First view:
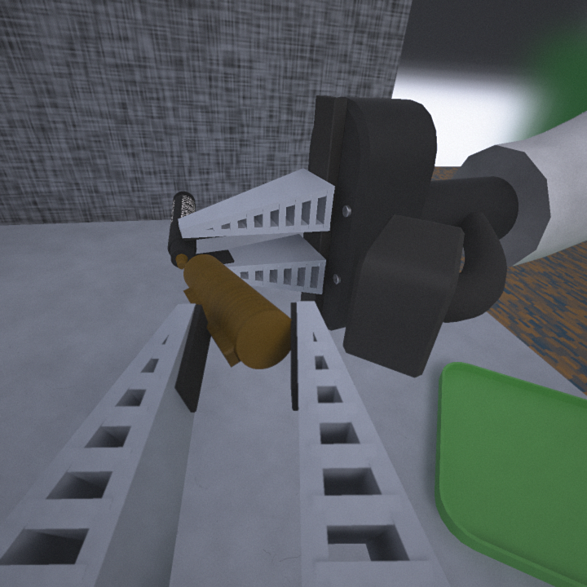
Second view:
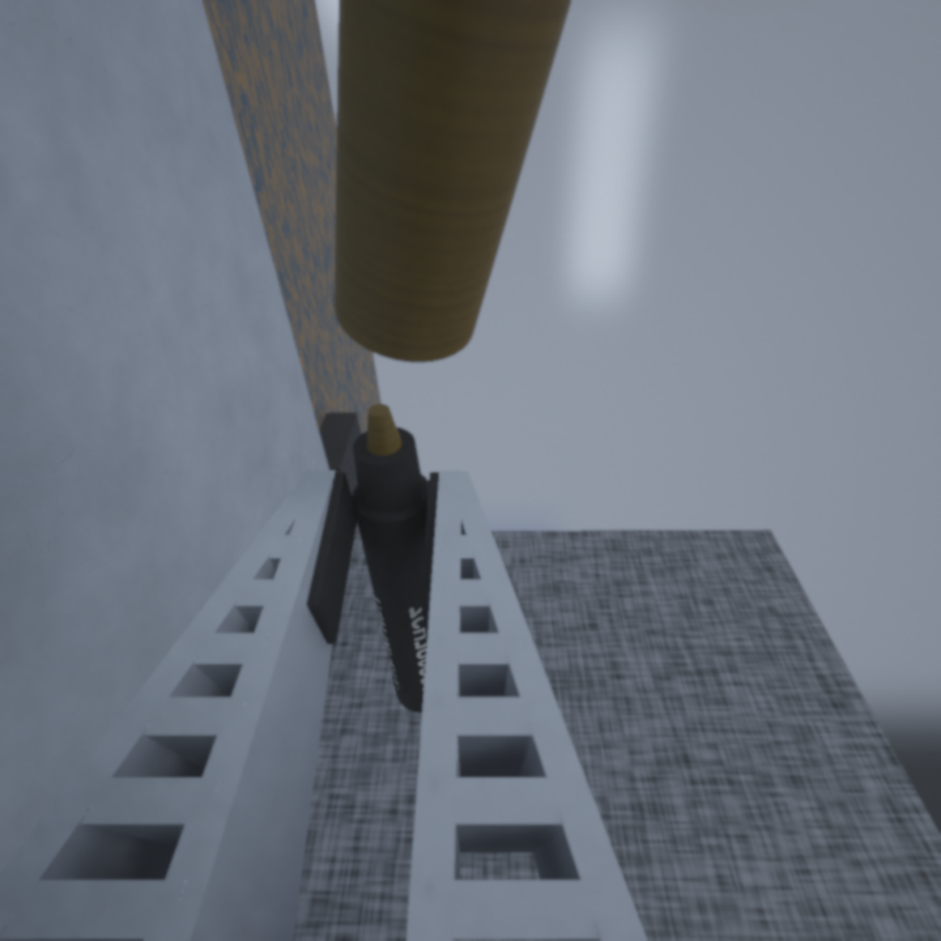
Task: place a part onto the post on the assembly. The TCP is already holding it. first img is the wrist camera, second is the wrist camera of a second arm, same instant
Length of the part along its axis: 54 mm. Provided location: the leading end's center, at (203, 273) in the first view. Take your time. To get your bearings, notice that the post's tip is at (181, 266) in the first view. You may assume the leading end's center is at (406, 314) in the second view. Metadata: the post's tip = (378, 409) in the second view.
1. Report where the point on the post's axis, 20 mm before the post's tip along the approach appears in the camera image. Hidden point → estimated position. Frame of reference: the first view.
(180, 294)
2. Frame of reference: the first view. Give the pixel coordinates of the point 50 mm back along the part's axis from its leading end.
(259, 331)
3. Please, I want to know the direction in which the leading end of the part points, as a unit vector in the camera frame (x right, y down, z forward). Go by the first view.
[-0.48, -0.31, 0.82]
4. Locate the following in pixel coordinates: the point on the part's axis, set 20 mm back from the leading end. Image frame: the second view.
(443, 73)
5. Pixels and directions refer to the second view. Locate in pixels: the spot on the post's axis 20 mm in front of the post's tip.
(353, 252)
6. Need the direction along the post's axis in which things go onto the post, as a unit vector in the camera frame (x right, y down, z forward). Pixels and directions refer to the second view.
[0.02, 0.75, 0.66]
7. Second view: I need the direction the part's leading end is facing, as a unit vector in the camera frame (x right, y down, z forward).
[-0.22, 0.56, 0.80]
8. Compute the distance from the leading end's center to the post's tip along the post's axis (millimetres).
17 mm
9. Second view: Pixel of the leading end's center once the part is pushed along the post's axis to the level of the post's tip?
(420, 449)
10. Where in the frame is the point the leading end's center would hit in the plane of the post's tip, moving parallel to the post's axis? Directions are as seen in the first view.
(202, 251)
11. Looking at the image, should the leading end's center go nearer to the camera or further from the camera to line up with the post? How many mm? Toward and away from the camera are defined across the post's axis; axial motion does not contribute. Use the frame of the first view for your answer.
further, 7 mm
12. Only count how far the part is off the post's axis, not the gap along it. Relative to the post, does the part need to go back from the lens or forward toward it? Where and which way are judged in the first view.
Back from the lens, 7 mm.
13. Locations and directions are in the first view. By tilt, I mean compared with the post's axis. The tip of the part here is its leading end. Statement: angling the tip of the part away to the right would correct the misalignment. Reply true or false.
true
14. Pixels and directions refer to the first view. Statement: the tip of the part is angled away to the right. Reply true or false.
false
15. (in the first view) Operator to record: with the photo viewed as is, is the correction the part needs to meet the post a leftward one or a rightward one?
Leftward
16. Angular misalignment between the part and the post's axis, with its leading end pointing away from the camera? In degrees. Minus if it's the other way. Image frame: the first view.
15.5
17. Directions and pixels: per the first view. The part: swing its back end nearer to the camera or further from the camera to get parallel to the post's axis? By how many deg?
further, 15.5°
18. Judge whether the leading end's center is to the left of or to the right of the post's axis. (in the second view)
right
